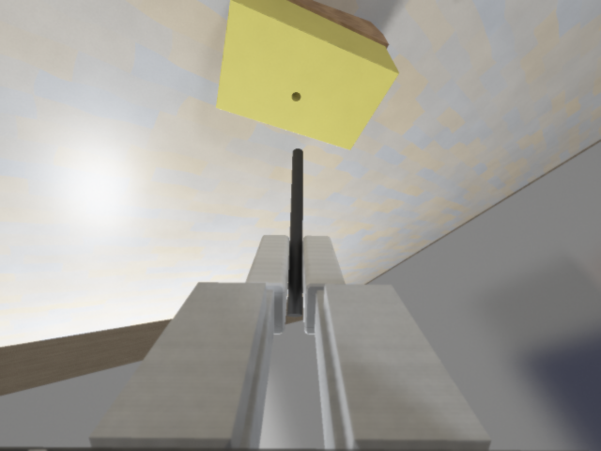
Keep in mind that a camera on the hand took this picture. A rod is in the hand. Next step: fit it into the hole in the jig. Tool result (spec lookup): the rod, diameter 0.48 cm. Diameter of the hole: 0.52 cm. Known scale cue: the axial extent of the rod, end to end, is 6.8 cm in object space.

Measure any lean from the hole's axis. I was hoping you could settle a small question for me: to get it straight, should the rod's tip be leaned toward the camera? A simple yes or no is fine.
No
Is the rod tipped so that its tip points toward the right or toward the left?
Its tip points toward the right.
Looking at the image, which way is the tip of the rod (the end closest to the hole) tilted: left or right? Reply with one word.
right
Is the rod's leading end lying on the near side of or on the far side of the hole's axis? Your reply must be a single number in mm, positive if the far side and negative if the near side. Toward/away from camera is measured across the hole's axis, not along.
0.0
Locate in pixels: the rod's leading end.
x=297, y=152
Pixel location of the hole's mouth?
x=296, y=96
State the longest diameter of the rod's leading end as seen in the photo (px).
11
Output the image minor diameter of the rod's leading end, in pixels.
8
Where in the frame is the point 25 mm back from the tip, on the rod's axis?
x=297, y=199
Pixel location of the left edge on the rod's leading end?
x=292, y=152
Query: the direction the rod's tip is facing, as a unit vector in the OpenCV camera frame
[0.01, -0.87, 0.50]
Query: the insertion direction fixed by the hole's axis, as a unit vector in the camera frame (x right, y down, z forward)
[-0.03, -0.80, 0.60]
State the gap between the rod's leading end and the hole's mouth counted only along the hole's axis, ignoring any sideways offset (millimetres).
47.1
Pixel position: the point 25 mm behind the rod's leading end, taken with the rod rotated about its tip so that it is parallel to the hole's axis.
x=299, y=194
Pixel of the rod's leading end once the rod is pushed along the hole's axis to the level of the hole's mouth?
x=296, y=96
